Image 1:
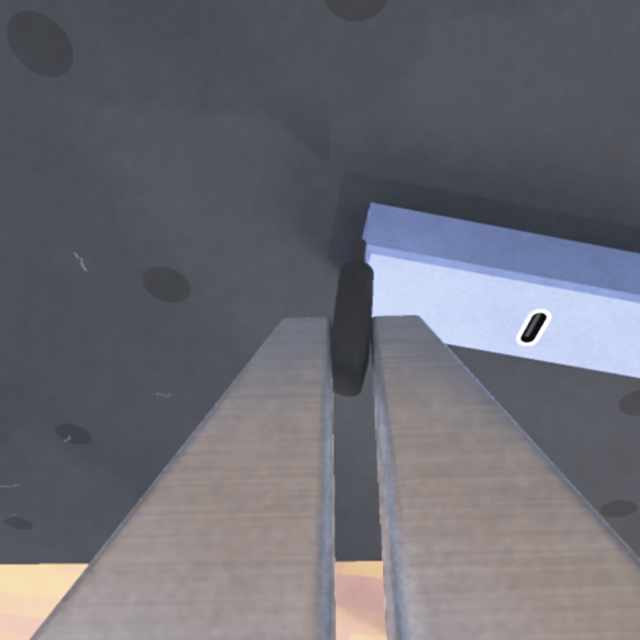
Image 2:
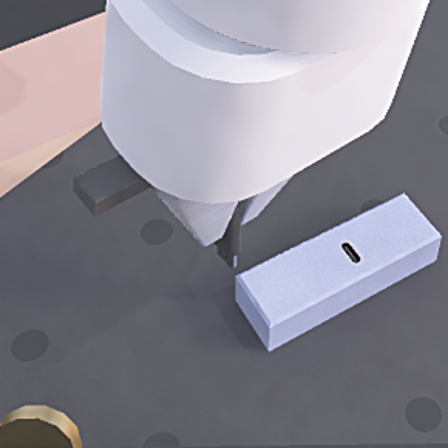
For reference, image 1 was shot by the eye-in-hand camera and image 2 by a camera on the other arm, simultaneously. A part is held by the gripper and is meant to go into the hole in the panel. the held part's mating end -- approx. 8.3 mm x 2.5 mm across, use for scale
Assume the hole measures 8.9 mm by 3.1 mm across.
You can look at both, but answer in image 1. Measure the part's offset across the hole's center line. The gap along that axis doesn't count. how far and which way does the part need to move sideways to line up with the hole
30 mm right
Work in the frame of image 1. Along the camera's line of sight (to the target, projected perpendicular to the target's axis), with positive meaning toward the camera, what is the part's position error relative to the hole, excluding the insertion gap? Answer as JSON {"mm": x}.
{"mm": 26}
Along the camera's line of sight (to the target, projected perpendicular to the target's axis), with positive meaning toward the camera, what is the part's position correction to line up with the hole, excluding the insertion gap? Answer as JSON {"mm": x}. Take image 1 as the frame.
{"mm": -26}
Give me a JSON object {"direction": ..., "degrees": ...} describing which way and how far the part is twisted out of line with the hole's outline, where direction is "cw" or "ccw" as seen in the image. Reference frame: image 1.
{"direction": "ccw", "degrees": 10}
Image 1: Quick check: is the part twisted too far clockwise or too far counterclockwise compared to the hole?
counterclockwise
